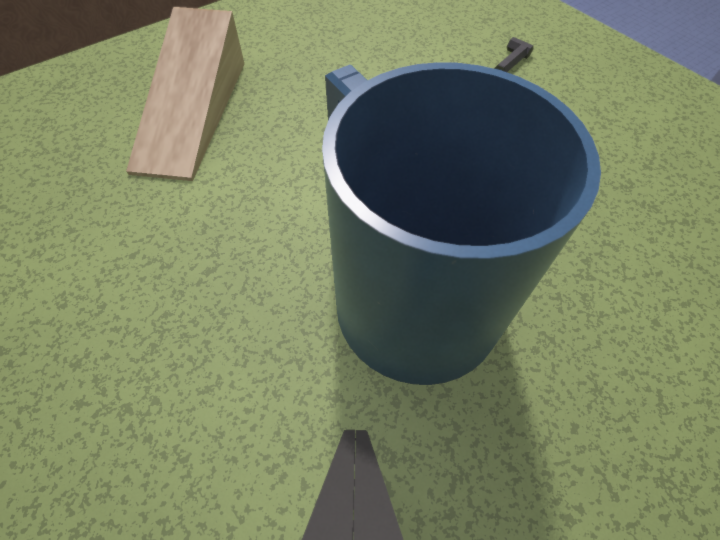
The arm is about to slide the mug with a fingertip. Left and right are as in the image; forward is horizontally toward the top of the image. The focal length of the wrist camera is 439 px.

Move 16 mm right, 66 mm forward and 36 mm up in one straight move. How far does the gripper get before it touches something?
About 37 mm

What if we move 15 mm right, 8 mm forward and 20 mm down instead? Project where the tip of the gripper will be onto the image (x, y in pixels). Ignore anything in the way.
[393, 422]

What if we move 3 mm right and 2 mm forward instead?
[365, 427]

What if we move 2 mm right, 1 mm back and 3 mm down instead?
[361, 437]

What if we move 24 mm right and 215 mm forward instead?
[398, 55]

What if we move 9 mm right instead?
[382, 433]

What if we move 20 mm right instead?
[415, 433]

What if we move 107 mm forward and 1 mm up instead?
[356, 191]

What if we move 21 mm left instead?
[291, 433]
